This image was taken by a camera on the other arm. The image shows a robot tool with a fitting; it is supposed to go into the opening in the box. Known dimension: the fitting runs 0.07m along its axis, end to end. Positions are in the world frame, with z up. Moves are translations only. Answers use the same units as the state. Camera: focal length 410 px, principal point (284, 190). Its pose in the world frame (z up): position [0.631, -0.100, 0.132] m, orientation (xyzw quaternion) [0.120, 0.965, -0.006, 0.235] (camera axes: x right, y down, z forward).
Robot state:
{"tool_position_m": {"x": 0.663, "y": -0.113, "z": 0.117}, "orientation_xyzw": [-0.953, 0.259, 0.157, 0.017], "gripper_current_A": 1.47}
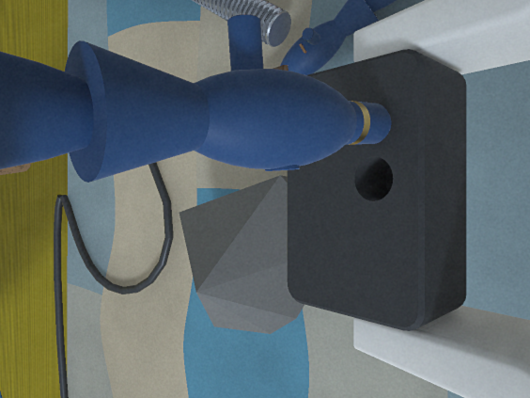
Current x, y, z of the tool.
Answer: {"x": 0.663, "y": -0.113, "z": 0.117}
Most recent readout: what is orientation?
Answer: [-0.953, 0.259, 0.157, 0.017]
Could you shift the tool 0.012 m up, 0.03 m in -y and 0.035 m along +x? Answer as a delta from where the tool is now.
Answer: {"x": 0.035, "y": -0.030, "z": 0.012}
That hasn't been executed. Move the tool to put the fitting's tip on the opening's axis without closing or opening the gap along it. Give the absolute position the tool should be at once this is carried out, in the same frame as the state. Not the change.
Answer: {"x": 0.666, "y": -0.105, "z": 0.117}
